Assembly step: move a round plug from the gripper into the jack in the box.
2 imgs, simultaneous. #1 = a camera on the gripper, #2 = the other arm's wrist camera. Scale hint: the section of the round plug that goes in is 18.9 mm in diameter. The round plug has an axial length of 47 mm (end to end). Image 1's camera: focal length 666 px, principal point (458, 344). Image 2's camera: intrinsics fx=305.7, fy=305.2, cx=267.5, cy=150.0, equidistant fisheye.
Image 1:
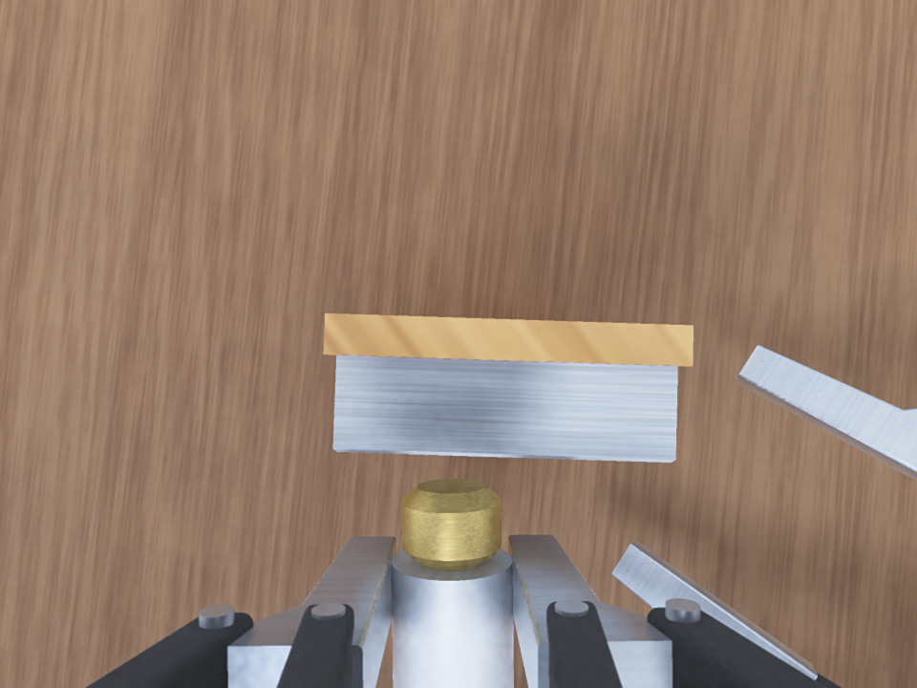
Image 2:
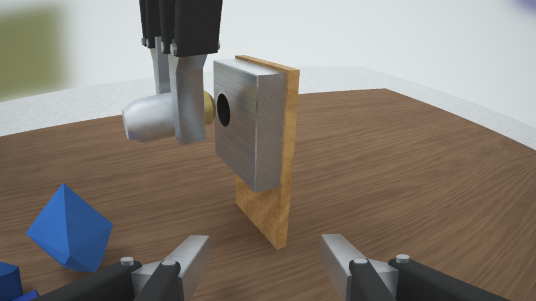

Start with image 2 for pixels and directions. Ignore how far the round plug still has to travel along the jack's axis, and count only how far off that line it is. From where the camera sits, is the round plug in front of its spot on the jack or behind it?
in front

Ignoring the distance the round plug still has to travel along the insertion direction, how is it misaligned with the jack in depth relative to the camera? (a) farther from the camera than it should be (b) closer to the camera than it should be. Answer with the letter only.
b

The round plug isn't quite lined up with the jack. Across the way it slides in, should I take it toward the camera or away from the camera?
away

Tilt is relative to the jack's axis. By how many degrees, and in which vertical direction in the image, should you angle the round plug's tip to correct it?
2.5° down

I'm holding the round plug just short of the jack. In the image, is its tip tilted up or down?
Up

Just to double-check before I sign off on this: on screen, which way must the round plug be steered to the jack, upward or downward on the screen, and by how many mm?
Downward, 3.0 mm

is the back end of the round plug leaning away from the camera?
no

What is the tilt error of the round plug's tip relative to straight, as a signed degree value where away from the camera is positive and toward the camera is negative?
+1.8°
